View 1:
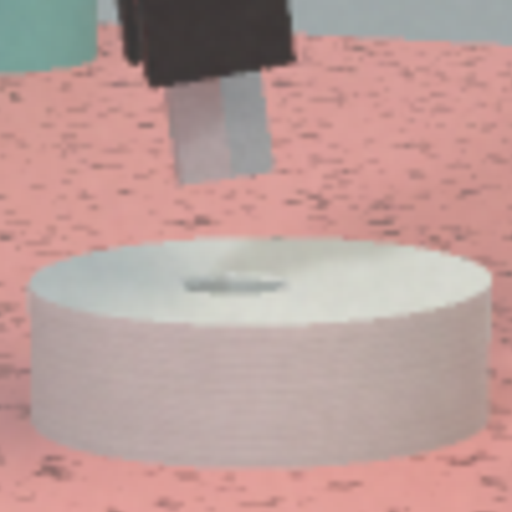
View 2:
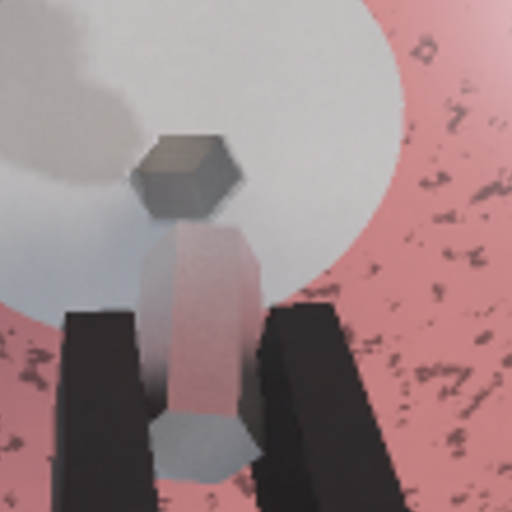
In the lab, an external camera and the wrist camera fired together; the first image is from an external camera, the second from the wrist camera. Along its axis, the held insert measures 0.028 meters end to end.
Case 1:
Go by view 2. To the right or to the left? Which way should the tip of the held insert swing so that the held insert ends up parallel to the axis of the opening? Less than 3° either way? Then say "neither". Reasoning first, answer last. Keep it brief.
Tip at (201, 261)
20 mm back along its center line: (196, 390)
If it were straight, that would be at (232, 377)
The difference has a component of 37.7 px to the left
At about 9.15 px/mm, that's 37.7 / 9.15 = 4.1 mm
Its back end leans asin(4.1 / 20) = 12° that way, so its tip points to the right
=> left
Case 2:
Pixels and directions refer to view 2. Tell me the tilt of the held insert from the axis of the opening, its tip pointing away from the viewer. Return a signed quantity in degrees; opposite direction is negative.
-3
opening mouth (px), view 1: (236, 283)
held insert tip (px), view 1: (225, 179)
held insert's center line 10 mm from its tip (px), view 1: (215, 107)
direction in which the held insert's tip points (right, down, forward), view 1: [0.15, 0.99, 0.08]
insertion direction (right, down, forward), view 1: [0.04, 0.97, 0.26]
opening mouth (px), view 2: (185, 181)
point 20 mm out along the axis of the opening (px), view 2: (213, 280)
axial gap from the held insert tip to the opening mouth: 14.8 mm
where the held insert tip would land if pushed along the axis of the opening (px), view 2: (182, 190)
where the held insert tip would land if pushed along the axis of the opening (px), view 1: (225, 283)
